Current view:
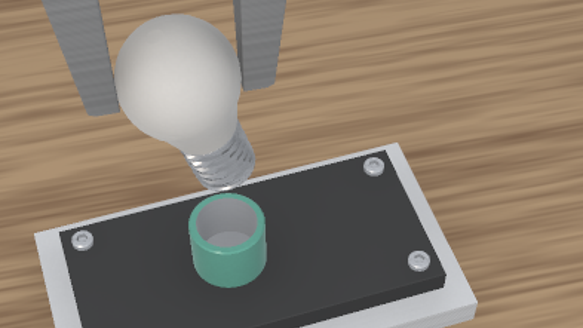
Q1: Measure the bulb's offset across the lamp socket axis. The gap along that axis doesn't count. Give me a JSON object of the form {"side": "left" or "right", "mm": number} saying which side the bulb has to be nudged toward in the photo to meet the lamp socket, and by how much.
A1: {"side": "left", "mm": 1.1}
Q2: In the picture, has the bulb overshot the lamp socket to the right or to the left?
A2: It has overshot to the right.
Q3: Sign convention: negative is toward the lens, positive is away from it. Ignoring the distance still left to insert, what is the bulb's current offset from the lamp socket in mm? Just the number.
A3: -8.6
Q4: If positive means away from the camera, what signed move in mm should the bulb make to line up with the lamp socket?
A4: +8.6 mm
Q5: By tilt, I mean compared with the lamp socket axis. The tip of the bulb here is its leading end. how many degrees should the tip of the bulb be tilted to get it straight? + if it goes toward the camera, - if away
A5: +2°
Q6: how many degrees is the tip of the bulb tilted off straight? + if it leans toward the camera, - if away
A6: -2°
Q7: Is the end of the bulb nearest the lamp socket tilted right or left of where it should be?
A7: right
